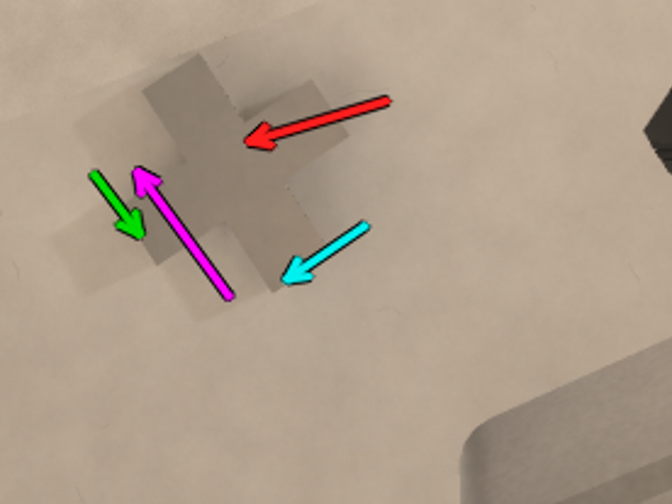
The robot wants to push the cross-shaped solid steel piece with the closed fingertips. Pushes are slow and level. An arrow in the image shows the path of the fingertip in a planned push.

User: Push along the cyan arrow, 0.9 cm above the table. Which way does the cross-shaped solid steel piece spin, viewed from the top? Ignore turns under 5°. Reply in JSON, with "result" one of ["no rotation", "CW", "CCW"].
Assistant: {"result": "CW"}
